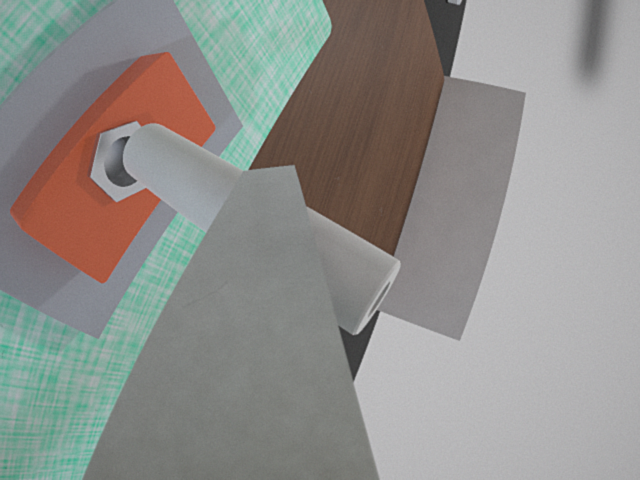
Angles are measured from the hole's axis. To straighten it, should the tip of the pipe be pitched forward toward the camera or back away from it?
The tip should be pitched back away from the camera.
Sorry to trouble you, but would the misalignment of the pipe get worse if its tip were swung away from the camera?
No
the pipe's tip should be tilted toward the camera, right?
no
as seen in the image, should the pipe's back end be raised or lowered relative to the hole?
it should be raised.
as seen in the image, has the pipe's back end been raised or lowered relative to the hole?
it's been lowered.
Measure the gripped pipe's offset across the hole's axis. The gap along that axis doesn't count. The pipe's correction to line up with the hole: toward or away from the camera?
Away
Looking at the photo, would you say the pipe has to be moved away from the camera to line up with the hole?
Yes
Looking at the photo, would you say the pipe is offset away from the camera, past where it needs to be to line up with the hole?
No
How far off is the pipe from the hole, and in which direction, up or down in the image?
7.8 mm up
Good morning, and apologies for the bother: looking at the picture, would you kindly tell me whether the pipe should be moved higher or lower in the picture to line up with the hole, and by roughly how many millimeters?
Lower, by 7.8 mm
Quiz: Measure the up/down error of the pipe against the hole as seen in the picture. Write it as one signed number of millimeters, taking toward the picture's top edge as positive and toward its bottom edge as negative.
+7.8 mm
